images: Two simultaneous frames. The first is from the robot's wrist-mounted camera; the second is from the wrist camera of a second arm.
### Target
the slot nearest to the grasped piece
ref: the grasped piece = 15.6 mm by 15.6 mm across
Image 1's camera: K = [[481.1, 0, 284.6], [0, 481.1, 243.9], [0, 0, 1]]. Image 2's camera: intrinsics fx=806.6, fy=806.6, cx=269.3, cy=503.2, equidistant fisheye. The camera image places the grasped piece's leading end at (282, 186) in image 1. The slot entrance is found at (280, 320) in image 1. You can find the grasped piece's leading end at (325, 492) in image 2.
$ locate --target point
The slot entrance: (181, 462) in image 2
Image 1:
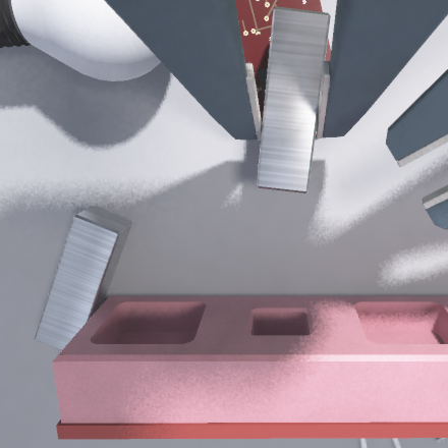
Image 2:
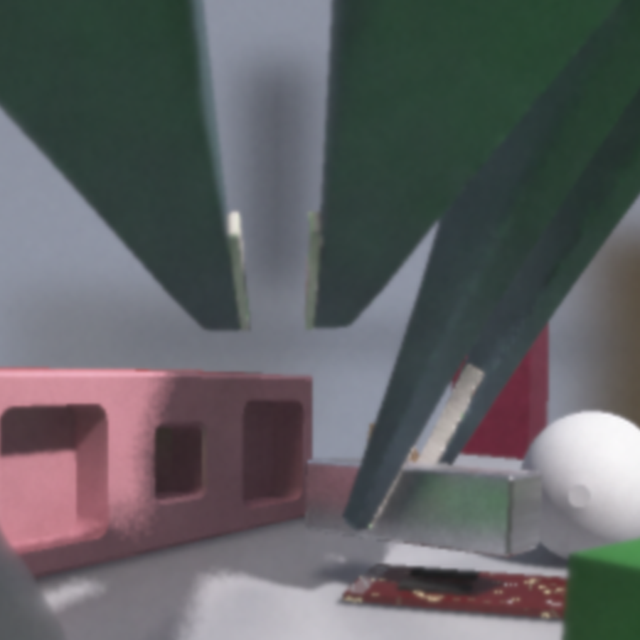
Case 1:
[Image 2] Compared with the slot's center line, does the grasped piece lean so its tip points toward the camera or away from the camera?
away

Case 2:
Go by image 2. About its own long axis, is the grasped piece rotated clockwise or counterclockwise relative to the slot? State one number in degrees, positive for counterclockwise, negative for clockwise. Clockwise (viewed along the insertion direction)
-1.2
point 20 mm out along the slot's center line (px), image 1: (280, 263)
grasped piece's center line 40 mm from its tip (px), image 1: (297, 49)
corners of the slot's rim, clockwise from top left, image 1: (253, 309), (307, 309), (310, 334), (250, 334)
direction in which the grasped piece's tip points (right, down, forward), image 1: [-0.11, 0.95, 0.29]
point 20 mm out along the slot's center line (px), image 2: (243, 466)
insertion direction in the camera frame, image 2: [-0.82, -0.09, 0.57]
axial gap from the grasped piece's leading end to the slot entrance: 43.9 mm
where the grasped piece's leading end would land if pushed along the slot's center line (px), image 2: (180, 479)
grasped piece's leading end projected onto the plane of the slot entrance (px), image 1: (281, 315)

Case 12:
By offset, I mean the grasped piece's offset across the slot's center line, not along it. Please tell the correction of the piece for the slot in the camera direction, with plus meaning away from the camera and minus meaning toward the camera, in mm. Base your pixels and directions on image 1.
-4.4 mm

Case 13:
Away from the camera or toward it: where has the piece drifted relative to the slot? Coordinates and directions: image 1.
Away from it
